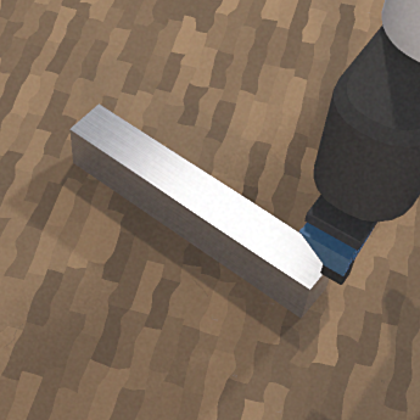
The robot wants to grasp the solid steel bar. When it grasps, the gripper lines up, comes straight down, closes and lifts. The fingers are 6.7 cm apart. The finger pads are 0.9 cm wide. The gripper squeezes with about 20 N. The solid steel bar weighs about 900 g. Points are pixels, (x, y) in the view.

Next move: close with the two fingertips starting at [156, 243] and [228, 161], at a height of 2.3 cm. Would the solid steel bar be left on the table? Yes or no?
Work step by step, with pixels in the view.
Way in: clear.
The fingers overlap it by 0.7 cm from their tips.
Width at the pads: 2.4 cm
Once gripped, the pads press on it head-on.
Weight: about 900 g
Center of mass: [195, 206], 0.0 cm horizontally from the middle of where it's gripped
The pads can hold that.
Answer: No
